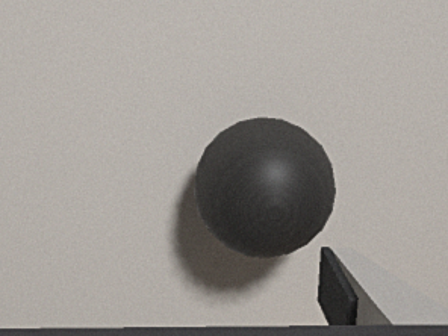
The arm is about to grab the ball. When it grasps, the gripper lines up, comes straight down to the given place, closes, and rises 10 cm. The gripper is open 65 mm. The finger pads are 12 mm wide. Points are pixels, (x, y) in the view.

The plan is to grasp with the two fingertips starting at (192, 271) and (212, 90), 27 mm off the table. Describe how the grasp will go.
It slips out as the fingers close.
